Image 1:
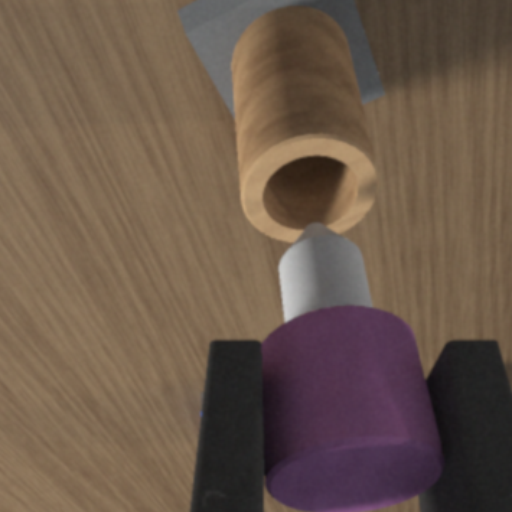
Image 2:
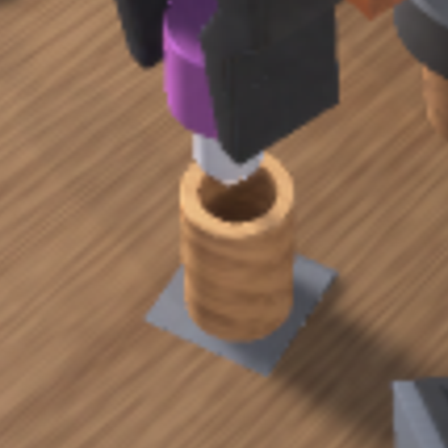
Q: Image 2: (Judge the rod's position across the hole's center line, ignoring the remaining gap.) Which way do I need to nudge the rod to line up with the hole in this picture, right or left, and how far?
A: Right, 1.3 mm
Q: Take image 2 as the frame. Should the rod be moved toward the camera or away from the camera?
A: away from the camera
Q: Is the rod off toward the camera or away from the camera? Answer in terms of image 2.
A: toward the camera
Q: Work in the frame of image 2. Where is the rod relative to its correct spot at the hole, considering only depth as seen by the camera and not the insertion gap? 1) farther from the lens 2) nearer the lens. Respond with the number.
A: 2
